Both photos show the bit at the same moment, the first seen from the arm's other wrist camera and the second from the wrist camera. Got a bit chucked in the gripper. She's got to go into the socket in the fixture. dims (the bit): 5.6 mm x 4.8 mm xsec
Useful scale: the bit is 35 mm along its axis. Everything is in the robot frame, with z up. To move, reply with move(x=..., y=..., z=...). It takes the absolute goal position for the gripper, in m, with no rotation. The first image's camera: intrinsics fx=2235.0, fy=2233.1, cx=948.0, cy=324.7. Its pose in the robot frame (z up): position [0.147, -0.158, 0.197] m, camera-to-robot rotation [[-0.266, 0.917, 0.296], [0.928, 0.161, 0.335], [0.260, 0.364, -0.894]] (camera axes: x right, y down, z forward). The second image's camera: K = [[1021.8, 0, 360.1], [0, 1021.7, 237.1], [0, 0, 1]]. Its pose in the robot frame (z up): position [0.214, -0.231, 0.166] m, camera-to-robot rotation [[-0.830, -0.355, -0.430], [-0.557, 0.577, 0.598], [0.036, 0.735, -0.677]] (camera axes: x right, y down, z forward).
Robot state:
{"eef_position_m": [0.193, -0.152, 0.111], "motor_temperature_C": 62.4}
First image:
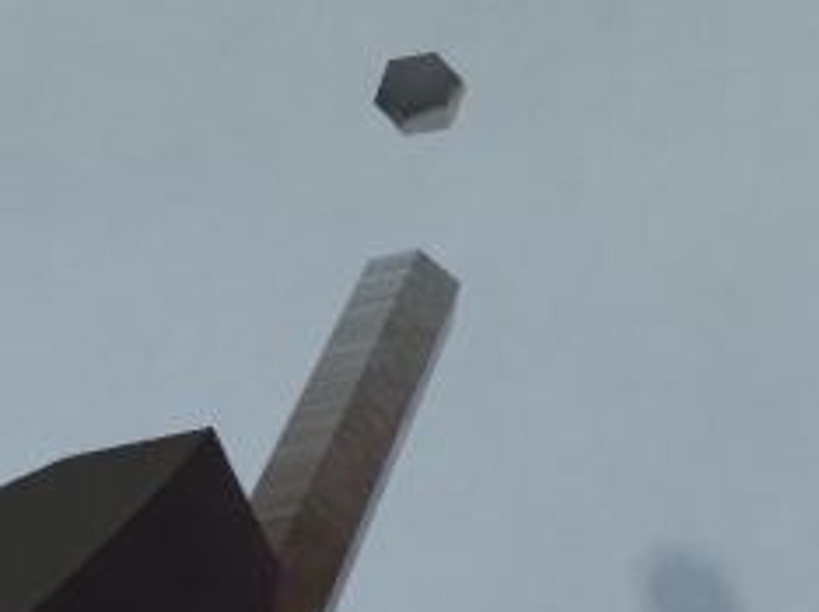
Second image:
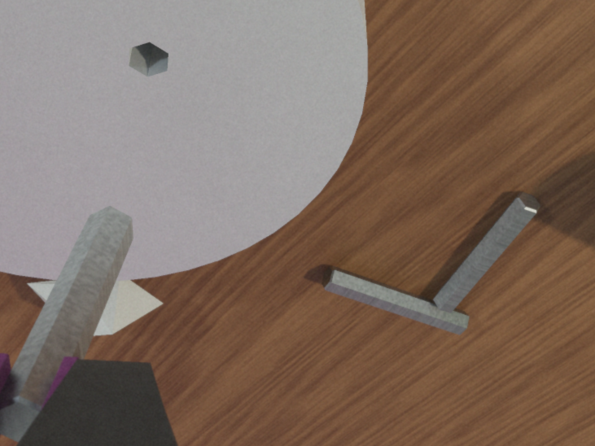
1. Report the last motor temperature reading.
62.4 C
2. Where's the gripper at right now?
[0.193, -0.152, 0.111]
